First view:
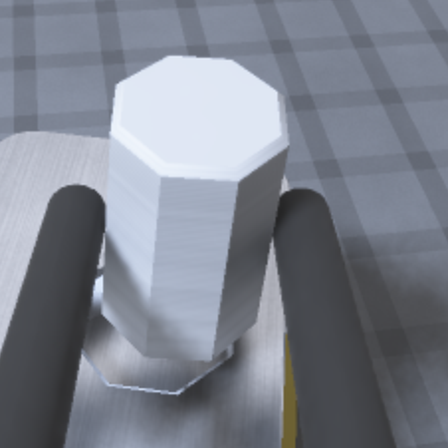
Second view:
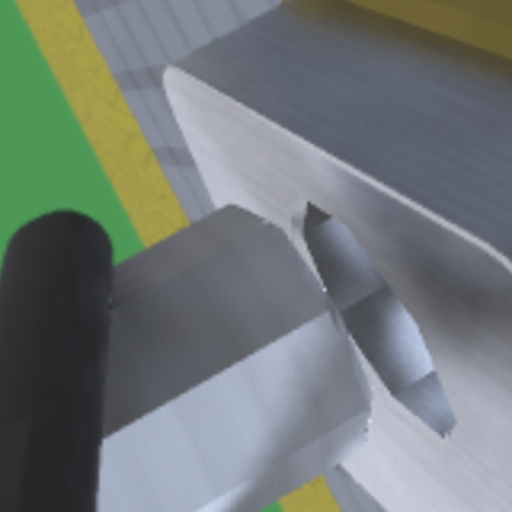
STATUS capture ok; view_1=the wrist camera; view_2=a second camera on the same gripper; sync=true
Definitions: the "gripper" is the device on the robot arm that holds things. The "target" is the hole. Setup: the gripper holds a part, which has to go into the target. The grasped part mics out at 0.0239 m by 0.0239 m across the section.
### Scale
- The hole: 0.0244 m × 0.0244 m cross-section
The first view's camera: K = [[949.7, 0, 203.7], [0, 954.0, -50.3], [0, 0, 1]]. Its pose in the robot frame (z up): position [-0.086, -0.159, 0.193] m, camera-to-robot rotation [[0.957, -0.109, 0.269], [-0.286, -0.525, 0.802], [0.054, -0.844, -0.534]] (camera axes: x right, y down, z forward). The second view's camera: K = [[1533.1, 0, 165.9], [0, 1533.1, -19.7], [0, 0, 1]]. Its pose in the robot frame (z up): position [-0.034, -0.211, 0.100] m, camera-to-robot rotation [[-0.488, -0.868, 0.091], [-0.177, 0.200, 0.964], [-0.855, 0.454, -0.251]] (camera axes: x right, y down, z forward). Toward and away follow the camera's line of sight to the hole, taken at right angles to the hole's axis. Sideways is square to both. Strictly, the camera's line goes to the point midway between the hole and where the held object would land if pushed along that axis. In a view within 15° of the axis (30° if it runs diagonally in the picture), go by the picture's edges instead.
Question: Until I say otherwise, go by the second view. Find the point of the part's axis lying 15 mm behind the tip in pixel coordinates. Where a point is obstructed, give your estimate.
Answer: (170, 395)
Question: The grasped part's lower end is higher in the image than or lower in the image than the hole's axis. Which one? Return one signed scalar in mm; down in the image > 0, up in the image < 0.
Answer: -3.3
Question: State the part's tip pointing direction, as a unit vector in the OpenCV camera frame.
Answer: [0.87, -0.42, 0.26]
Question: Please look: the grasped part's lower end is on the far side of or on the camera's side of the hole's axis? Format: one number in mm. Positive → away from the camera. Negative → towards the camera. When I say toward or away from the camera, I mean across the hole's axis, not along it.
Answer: -1.9
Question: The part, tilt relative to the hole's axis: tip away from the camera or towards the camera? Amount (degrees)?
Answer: 1 deg away
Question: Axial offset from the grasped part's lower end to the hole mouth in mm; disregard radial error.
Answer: 5.4 mm
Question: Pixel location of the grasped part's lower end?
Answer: (306, 317)
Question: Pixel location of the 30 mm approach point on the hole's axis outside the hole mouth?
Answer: (99, 487)
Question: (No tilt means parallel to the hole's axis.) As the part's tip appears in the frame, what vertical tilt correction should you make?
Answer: Tip tilted up
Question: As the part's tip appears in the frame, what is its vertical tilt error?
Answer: Tip tilted down
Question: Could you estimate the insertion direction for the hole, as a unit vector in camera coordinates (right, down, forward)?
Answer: [0.85, -0.45, 0.25]
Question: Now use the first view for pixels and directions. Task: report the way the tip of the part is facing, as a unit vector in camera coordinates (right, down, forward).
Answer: [-0.09, 0.84, 0.54]
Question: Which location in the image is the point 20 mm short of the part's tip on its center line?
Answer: (189, 208)
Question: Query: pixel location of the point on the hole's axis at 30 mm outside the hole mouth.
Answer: (160, 183)
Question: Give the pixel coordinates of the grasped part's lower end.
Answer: (179, 296)
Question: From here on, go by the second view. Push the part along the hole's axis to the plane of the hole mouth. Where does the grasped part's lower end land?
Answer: (353, 288)
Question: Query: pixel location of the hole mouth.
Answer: (367, 321)
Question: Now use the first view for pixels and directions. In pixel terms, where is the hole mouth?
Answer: (154, 315)
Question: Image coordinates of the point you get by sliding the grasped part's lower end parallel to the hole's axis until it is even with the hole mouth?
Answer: (178, 317)
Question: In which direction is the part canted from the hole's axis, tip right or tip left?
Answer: Left
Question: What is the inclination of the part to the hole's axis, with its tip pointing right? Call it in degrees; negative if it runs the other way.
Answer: -2
